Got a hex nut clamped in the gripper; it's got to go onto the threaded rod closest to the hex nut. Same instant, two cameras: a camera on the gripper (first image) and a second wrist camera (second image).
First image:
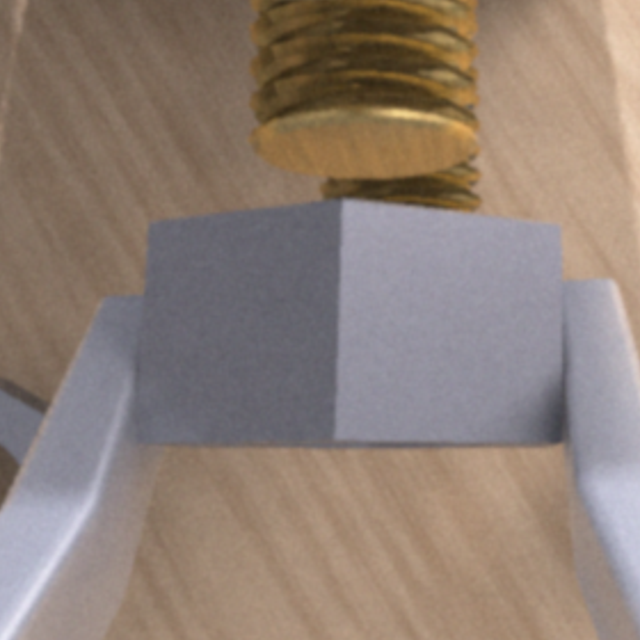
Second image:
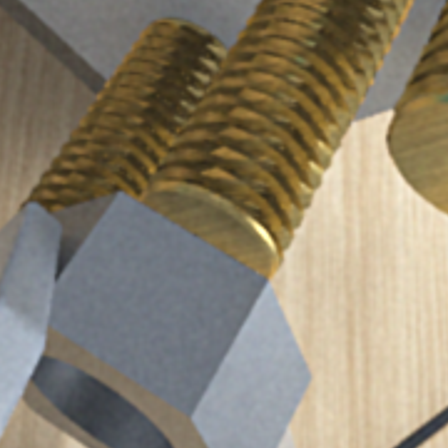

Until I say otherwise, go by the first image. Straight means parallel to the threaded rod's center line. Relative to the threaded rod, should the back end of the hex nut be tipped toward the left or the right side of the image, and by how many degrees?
Toward the right side, 2 degrees
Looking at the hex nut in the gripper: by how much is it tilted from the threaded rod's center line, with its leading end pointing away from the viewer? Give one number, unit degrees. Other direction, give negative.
-1
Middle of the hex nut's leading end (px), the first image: (367, 241)
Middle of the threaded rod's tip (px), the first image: (365, 153)
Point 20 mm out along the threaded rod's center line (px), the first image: (367, 346)
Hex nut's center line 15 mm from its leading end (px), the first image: (363, 390)
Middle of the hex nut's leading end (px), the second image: (176, 291)
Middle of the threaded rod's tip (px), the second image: (204, 239)
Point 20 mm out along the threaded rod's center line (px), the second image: (140, 353)
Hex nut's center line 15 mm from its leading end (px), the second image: (121, 378)
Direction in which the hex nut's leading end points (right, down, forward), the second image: [0.52, -0.65, 0.55]
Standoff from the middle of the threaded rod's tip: 9.3 mm
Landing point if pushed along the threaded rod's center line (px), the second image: (204, 239)
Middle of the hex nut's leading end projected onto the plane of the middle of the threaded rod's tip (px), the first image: (366, 153)
